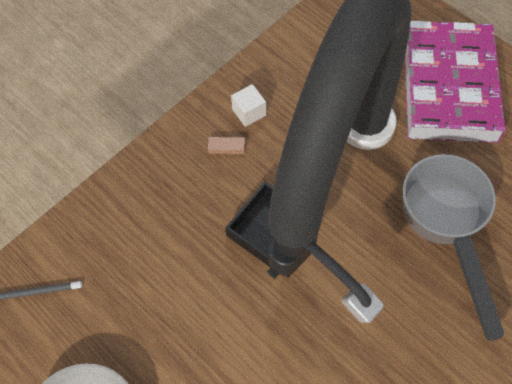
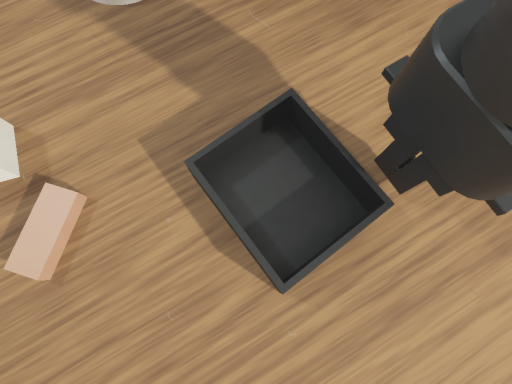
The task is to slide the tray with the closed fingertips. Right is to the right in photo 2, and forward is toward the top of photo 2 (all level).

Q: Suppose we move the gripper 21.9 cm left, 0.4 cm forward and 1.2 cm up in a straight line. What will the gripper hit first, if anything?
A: The tray
